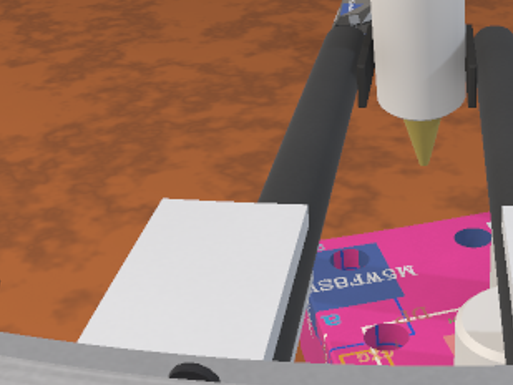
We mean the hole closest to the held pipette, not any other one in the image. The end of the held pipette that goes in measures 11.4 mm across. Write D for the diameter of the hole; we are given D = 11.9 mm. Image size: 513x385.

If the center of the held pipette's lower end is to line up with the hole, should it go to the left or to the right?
left
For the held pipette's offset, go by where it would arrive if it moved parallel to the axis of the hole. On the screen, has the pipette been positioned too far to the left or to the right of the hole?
It has been positioned too far to the right.
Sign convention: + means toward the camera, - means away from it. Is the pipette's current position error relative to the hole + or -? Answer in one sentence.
The error is -.
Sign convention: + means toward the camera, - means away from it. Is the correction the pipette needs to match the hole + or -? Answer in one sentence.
The correction is +.
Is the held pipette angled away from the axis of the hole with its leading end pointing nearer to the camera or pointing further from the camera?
further
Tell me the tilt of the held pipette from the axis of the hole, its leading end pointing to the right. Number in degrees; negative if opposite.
2
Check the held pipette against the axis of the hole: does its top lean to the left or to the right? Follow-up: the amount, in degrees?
left, 2 deg
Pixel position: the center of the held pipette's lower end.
(424, 163)
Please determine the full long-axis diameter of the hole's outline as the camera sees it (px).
46 px
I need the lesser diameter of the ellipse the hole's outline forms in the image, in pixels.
28 px
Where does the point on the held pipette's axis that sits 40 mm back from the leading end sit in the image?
(418, 17)
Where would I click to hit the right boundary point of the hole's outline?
(409, 336)
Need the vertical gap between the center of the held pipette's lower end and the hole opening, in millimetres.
48.5 mm
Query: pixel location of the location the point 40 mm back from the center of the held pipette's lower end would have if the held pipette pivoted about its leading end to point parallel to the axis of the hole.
(422, 3)
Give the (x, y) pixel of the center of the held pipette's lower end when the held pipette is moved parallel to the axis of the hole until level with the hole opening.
(425, 323)
